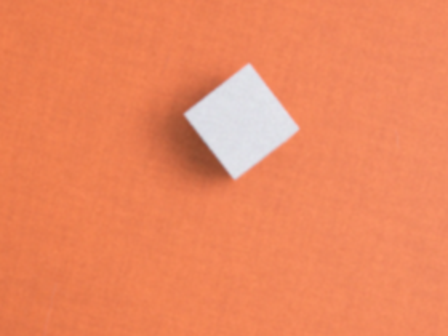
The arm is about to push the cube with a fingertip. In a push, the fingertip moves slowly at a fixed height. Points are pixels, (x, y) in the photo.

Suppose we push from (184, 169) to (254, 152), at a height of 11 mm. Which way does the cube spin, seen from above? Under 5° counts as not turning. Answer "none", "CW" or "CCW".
CCW
